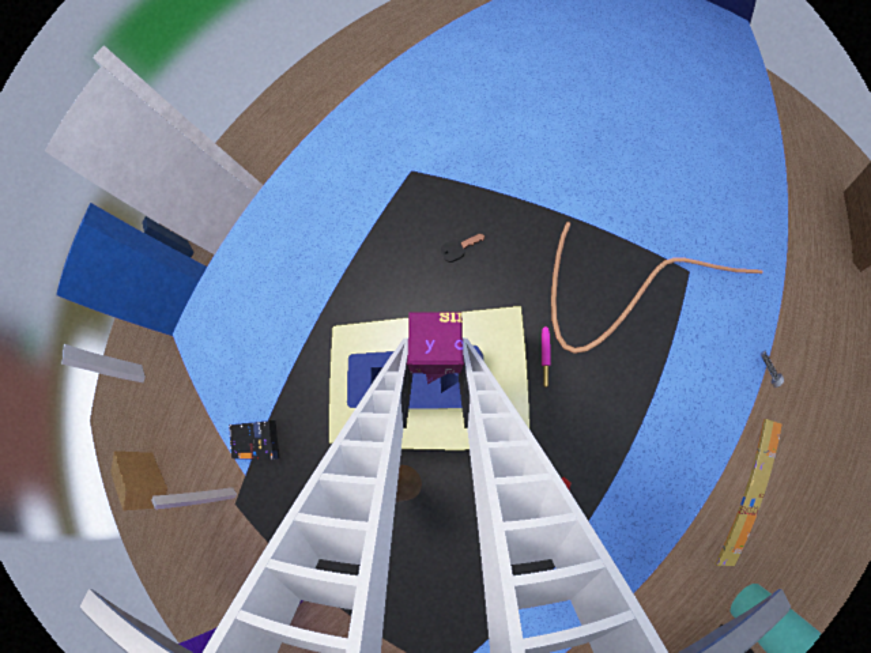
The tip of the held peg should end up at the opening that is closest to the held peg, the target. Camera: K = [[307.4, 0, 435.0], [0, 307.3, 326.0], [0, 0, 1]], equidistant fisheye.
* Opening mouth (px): [448, 379]
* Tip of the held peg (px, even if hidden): [435, 371]
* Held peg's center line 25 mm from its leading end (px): [435, 358]
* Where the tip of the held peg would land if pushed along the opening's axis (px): [447, 376]

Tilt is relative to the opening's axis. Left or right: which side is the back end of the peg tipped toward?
Right

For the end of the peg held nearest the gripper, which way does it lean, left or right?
right

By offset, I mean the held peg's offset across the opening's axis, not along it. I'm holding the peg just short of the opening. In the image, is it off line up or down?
up

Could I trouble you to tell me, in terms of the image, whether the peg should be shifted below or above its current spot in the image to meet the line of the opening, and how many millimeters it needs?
Below, 1.7 mm

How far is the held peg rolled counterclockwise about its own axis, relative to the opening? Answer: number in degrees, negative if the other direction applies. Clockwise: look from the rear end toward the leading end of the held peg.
0

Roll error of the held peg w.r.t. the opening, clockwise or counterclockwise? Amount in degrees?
0°

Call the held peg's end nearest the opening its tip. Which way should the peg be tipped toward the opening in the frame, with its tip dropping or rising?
rising

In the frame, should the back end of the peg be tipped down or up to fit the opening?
down
